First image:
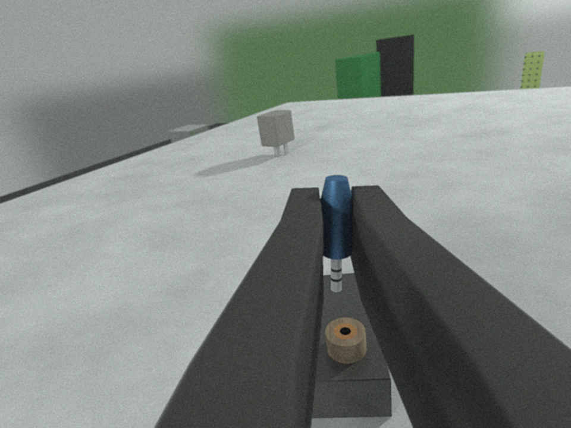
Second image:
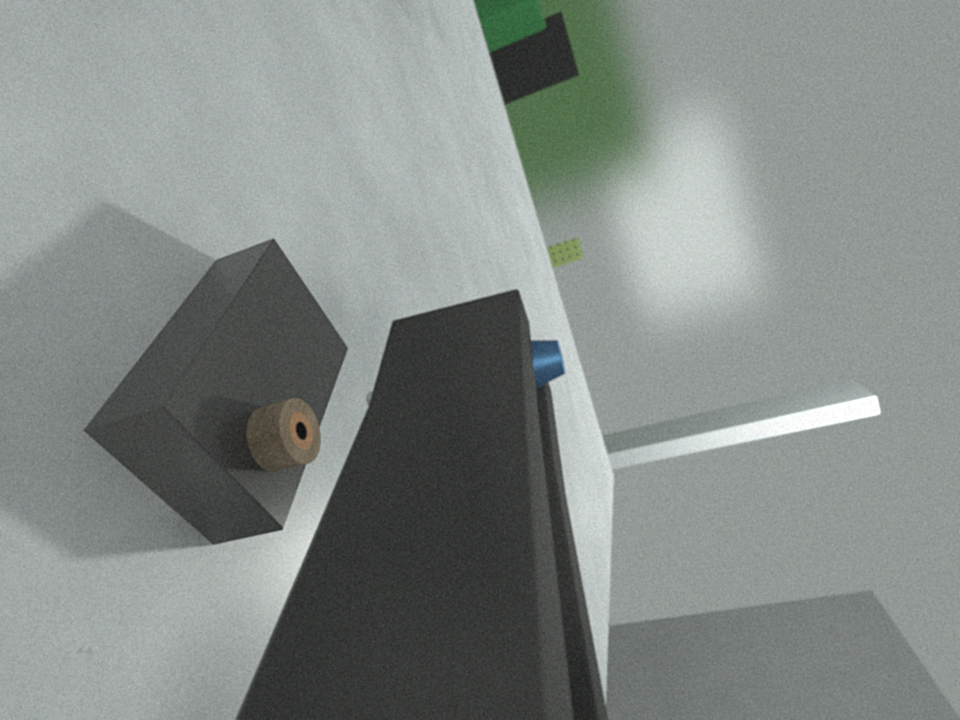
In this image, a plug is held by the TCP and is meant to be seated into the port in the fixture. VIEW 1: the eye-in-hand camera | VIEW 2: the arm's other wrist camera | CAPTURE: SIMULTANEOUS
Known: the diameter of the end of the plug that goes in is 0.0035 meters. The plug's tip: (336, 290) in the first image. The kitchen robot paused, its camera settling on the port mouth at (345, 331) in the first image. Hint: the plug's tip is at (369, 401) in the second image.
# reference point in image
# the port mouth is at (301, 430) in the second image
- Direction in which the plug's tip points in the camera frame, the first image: [0.05, 0.92, 0.38]
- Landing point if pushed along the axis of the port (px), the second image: (298, 420)
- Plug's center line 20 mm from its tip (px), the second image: (468, 378)
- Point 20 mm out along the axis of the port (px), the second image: (390, 407)
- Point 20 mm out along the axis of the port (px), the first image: (341, 282)
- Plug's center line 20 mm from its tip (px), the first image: (336, 234)
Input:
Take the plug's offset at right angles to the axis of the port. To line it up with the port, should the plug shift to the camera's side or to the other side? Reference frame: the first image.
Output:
the camera's side
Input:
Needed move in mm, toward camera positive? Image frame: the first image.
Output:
1 mm
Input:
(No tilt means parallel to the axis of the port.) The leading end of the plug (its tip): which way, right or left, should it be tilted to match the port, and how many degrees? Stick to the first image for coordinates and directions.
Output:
Right, 5°
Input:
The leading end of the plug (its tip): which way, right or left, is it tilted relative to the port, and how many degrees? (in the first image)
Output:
Left, 5°
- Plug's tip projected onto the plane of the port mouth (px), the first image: (339, 328)
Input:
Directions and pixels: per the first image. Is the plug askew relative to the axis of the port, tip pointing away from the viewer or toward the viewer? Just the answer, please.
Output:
Toward
